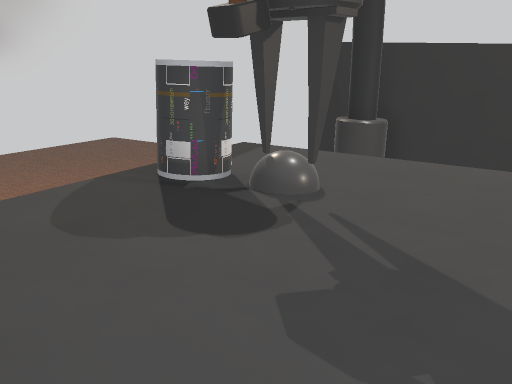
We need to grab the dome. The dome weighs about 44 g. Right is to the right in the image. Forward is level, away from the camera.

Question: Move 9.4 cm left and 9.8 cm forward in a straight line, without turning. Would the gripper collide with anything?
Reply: Yes
